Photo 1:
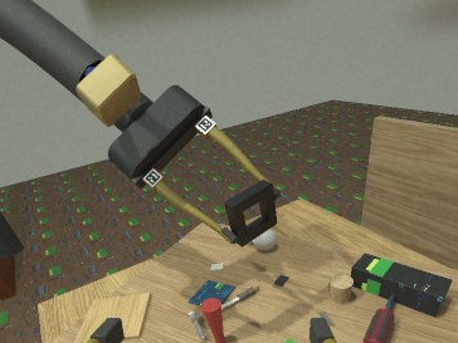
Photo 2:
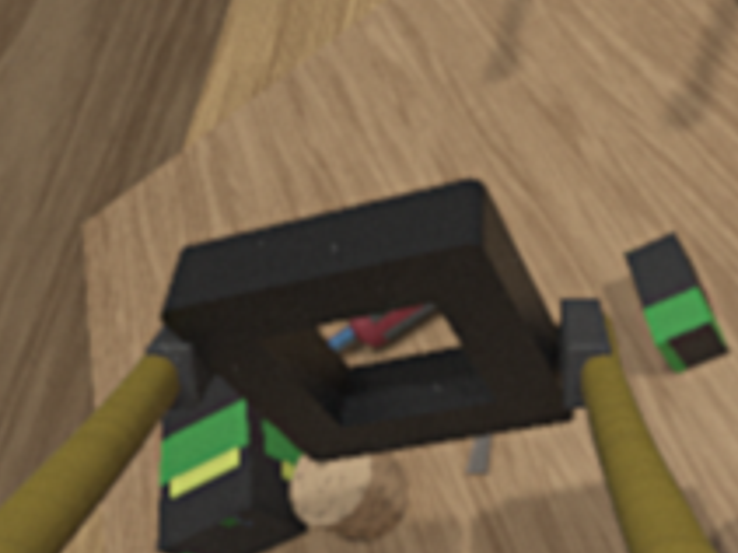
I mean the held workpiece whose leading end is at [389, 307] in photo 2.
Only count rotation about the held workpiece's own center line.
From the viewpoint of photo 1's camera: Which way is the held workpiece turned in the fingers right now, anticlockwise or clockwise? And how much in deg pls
clockwise, 19°

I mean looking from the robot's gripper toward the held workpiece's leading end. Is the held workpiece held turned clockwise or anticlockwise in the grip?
anticlockwise

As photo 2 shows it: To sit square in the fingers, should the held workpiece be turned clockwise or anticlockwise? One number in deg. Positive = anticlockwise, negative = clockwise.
-19

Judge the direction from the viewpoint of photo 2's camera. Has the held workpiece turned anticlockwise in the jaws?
yes
